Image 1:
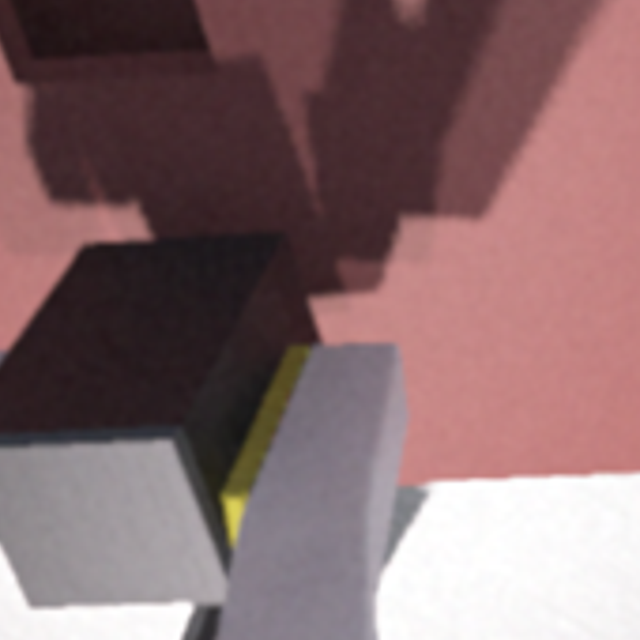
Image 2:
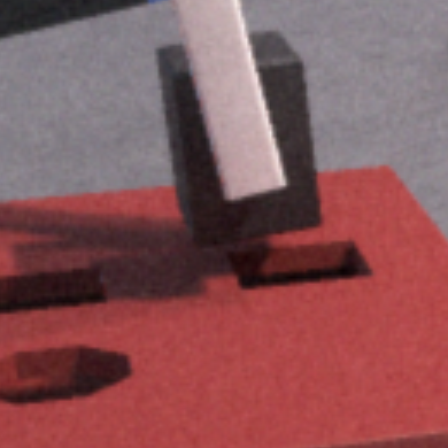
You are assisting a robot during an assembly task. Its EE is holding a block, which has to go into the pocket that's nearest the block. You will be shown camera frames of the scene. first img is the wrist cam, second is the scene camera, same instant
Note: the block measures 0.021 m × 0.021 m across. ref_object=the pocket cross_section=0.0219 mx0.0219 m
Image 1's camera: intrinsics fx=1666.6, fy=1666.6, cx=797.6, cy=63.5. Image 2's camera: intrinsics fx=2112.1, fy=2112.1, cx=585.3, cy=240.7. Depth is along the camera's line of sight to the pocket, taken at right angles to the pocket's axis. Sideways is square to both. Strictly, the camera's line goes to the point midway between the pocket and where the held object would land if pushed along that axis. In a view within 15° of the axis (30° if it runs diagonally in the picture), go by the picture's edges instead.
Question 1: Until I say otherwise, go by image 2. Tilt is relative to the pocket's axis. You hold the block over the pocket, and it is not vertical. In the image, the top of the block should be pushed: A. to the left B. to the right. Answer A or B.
B
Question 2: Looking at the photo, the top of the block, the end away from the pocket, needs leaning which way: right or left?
right
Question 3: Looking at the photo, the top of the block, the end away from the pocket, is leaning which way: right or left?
left
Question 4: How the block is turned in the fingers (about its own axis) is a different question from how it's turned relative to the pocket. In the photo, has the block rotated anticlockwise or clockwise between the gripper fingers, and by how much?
It has rotated 6° anticlockwise between the fingers.
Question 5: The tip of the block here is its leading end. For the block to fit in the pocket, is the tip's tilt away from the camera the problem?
Yes
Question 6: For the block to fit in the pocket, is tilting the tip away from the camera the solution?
No
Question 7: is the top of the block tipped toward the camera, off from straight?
yes
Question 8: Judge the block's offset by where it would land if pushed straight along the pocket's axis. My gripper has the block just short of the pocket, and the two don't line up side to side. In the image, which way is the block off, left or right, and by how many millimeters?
Left, 8 mm
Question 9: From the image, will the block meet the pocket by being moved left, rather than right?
No
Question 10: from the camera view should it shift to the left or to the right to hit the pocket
to the right
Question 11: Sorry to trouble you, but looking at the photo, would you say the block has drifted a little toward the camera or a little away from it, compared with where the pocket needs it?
away
